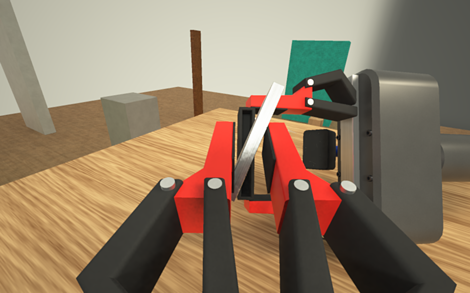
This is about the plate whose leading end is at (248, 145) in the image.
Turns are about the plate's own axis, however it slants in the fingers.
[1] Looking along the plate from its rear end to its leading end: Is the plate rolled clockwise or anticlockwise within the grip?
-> Clockwise
